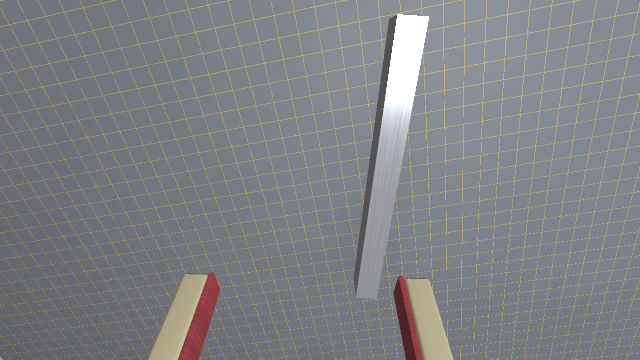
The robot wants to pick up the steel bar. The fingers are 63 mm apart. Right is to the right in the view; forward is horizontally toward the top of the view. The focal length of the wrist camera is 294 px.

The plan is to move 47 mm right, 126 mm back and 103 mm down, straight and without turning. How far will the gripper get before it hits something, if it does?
All the way
